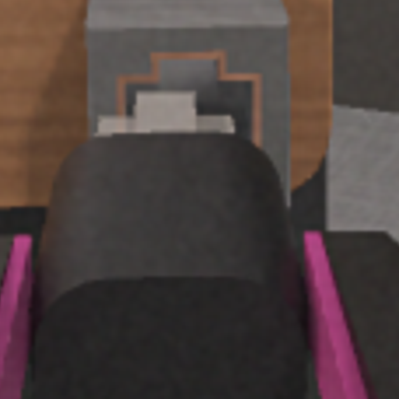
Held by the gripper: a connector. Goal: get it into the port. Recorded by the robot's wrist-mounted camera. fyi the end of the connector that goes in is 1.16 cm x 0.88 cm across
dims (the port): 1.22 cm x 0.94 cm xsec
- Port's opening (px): (189, 118)
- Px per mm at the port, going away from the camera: 10.2
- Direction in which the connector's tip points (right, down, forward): [0.01, -0.11, 0.99]
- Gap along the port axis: 9.3 mm
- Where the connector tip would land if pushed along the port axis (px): (163, 117)
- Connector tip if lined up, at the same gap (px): (193, 153)

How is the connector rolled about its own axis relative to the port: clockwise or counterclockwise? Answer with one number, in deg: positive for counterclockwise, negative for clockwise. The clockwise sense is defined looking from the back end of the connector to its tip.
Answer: 0

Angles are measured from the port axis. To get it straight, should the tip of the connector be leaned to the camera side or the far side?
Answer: Lean it 2° to the camera side.

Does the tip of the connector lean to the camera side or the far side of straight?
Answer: It leans to the far side, by 2°.

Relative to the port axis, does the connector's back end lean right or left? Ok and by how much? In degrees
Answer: 1° left
